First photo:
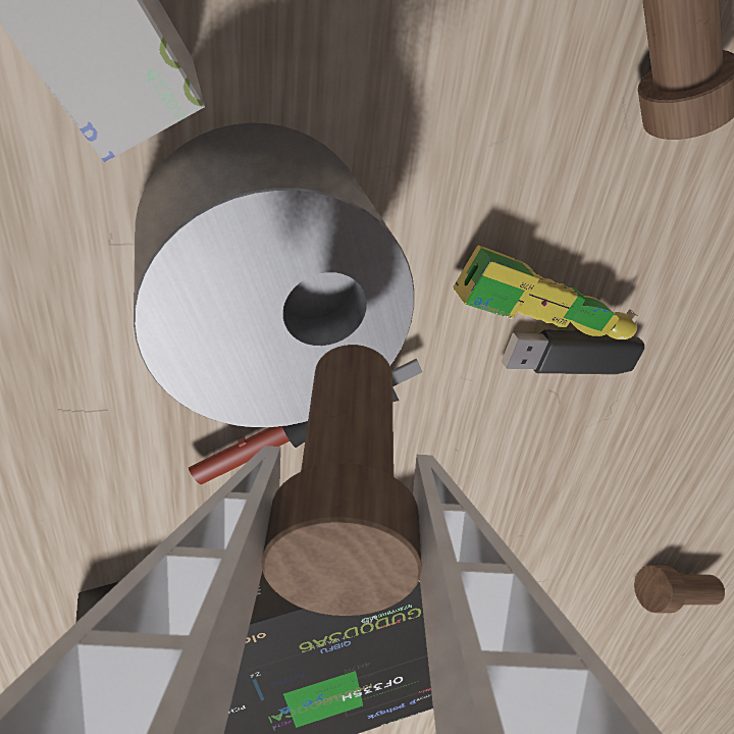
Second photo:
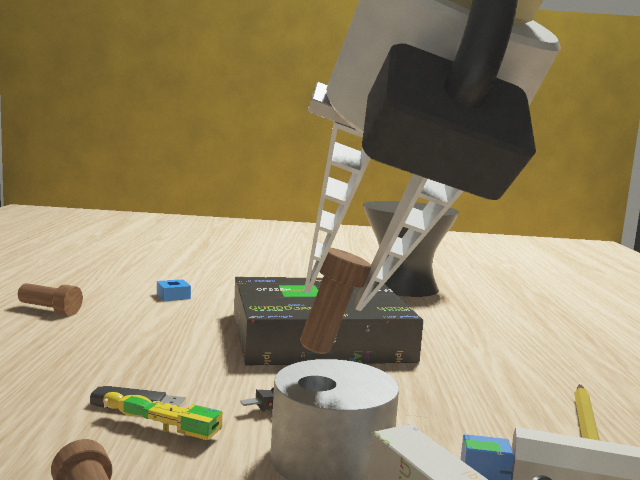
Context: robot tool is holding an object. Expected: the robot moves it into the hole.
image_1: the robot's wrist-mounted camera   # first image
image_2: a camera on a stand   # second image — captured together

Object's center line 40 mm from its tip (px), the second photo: (342, 273)
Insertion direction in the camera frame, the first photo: [-0.27, -0.59, 0.76]
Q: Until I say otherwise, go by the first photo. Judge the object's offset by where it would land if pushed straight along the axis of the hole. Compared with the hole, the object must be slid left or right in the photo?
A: Left
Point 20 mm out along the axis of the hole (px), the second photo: (319, 344)
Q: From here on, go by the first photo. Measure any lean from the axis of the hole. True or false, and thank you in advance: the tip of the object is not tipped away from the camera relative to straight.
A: False
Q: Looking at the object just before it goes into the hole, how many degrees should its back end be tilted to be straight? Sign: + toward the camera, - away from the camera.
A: -6°
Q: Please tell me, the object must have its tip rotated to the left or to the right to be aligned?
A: To the left.
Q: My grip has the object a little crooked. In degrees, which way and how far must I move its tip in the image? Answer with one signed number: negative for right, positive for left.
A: 16°
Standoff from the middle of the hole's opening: 16.4 mm
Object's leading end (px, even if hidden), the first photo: (353, 371)
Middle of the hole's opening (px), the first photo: (325, 310)
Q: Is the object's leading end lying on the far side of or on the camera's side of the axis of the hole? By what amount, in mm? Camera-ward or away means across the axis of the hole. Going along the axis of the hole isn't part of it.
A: Far side, 5.5 mm
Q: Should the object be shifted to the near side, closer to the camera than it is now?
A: Yes
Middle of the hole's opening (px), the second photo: (317, 383)
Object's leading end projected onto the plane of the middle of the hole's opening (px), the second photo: (311, 378)
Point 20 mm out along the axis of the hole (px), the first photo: (347, 364)
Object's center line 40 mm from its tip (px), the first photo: (344, 525)
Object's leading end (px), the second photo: (313, 347)
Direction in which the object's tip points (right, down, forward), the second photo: [-0.34, 0.92, 0.16]
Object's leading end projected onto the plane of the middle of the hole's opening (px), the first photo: (335, 328)
